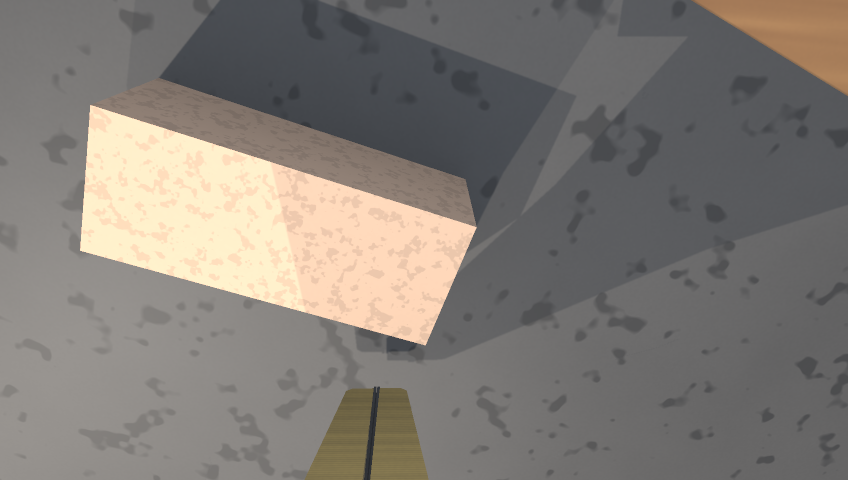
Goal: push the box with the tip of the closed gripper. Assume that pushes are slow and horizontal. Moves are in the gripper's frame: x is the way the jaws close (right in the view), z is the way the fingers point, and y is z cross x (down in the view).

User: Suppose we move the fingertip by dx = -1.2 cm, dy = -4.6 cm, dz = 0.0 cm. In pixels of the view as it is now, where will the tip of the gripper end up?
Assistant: (310, 221)

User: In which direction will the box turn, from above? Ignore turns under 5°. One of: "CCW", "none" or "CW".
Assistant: CCW
